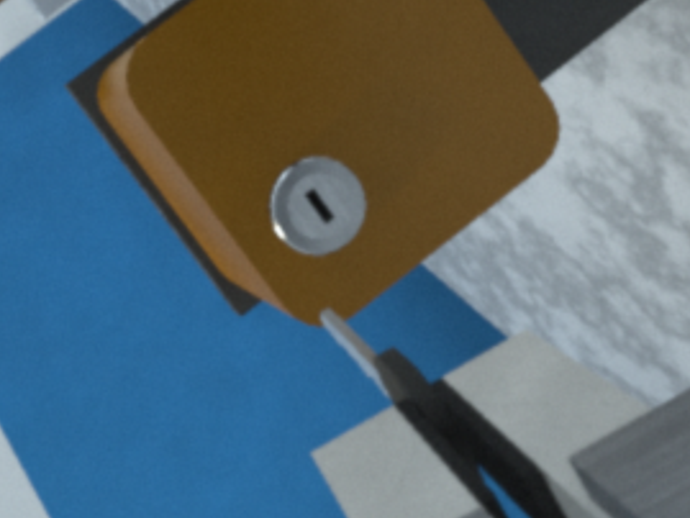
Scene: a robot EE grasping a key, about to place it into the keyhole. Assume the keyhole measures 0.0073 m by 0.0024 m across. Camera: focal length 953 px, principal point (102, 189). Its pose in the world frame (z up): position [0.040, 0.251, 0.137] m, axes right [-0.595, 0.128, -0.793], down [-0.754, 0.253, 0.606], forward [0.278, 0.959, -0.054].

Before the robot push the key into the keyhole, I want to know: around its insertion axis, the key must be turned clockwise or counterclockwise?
Counterclockwise

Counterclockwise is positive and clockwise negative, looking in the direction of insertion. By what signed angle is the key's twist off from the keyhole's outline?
-7°

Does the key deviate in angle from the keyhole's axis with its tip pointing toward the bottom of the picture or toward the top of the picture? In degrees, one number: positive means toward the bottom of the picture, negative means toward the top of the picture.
-8

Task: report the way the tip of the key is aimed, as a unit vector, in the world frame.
[0.47, 0.88, -0.10]

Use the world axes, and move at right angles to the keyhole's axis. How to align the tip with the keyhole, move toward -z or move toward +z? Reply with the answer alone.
-z

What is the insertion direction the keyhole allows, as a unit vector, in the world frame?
[0.37, 0.93, 0.00]

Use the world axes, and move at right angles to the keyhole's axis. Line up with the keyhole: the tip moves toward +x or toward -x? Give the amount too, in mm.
+x, 13.8 mm

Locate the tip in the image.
(327, 320)

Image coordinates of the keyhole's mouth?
(319, 206)

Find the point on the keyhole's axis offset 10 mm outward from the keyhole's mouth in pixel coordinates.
(337, 209)

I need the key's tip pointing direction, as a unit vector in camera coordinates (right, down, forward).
[-0.09, -0.19, 0.98]

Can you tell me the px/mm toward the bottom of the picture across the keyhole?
5.1

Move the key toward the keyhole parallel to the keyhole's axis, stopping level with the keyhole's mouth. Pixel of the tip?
(307, 309)

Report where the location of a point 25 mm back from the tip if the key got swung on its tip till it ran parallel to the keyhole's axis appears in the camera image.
(380, 348)

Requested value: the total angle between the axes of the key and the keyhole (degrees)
9°
